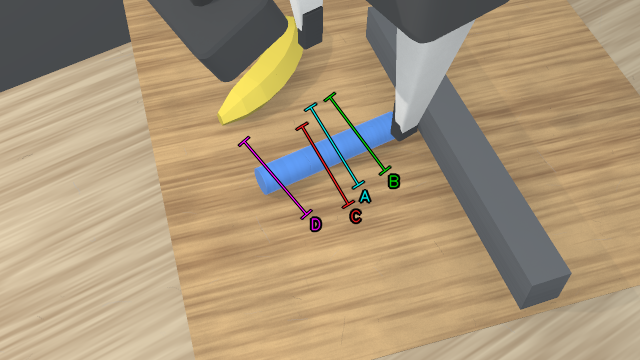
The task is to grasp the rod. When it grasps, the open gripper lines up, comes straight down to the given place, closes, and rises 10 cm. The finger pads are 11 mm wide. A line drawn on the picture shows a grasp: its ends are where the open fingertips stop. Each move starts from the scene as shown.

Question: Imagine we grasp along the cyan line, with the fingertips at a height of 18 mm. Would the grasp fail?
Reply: Yes

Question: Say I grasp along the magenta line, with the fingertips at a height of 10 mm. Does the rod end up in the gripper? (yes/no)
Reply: yes

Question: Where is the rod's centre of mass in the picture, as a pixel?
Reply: [329, 151]

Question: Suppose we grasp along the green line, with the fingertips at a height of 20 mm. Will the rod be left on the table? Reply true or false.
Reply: true
